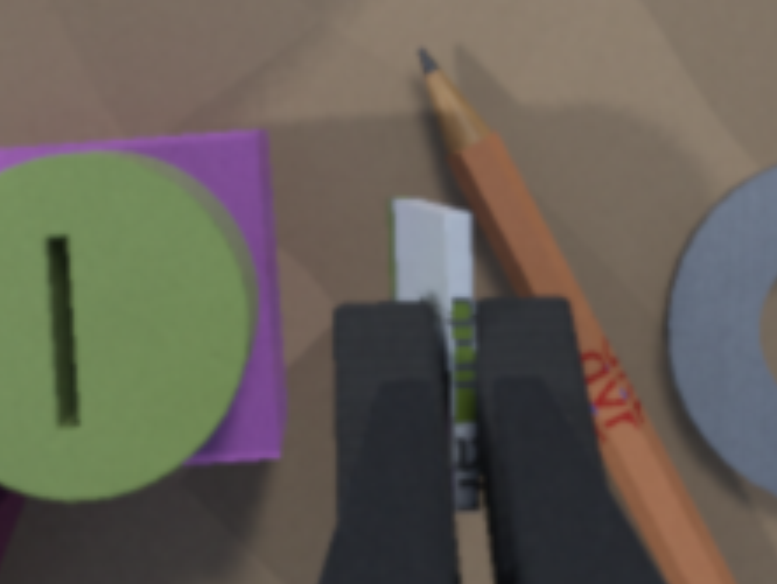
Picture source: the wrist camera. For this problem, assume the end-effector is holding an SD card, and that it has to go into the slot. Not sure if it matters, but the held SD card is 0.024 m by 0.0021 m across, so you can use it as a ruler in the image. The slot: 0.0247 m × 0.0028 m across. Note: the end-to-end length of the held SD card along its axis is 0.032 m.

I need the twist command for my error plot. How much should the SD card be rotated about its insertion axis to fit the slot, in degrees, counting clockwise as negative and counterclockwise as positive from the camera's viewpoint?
2°
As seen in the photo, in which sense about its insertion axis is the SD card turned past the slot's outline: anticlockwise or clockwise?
clockwise
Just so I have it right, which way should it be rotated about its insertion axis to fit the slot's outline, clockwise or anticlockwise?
Anticlockwise
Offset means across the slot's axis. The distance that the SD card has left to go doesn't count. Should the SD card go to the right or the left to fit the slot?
It should go to the left.
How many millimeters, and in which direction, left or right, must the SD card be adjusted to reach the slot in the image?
42.2 mm, left
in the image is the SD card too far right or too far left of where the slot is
too far right
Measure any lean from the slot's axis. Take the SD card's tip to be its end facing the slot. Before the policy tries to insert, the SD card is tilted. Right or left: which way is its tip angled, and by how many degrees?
Left, 7 degrees
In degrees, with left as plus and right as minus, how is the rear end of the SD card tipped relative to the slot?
-7°
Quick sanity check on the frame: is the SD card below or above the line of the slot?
Above
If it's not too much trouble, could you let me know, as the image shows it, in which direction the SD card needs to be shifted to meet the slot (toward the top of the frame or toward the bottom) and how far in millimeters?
Toward the bottom of the frame, 7.5 mm
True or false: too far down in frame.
False
